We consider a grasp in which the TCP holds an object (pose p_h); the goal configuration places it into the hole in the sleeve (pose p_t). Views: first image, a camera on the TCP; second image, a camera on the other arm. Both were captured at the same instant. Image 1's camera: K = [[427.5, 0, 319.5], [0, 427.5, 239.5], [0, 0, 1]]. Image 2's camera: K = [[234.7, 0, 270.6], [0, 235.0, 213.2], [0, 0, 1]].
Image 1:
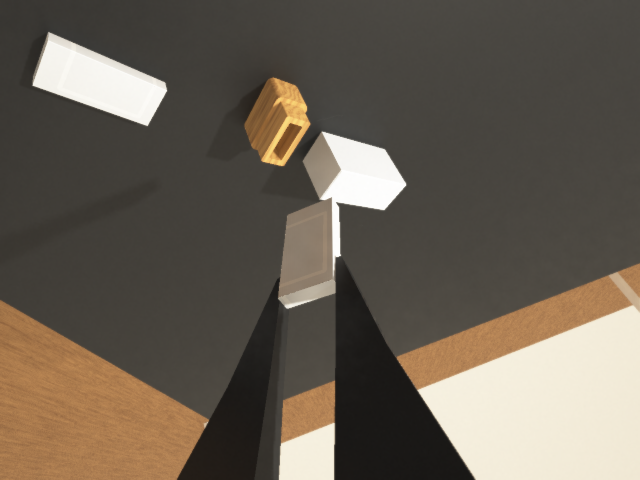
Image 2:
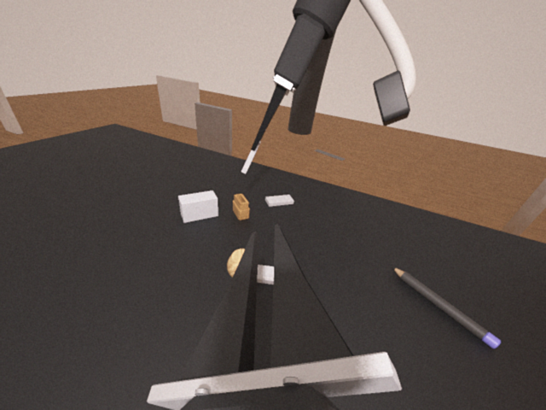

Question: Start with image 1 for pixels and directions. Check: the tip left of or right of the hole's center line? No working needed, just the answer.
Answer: left
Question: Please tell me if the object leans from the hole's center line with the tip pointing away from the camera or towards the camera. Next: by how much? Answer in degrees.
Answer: 18° away
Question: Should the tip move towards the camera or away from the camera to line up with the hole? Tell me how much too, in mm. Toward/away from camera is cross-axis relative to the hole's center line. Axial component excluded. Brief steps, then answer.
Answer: Image 1: tip at (312, 211), hole at (285, 142)
Image 2: tip at (244, 170), hole at (241, 198)
Let g be the gap along the axis, d the offset away from image 1's camera, and s the offset to the right in image 1
s ≈ -0.8 mm
In image 1 it looks 28.3 mm out along the axis: 0.69 g + 0.72 d = 28.3
In image 2 it looks 3.0 mm across the axis (right is positive): -0.93 d - 0.37 s = 3.0
Solving: g = 44.0 mm, d = -2.9 mm
Final answer: 2.9 mm away
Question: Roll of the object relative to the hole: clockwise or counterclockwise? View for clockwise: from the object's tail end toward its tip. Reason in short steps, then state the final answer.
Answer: Across its tip, its midline runs from (290, 220) to (335, 202)
Matched to the hole, that would run from (300, 228) to (326, 193)
So it's rolled about 32° clockwise
Final answer: clockwise
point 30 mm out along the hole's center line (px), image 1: (305, 189)
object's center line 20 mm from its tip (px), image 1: (311, 246)
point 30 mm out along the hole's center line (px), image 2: (241, 180)
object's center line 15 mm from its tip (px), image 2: (249, 160)
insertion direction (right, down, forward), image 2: [-0.10, 0.81, 0.57]
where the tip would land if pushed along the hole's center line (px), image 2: (243, 198)
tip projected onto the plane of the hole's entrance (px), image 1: (281, 138)
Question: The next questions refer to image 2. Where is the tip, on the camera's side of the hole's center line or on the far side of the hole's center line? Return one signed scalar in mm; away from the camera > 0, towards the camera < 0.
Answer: -0.3
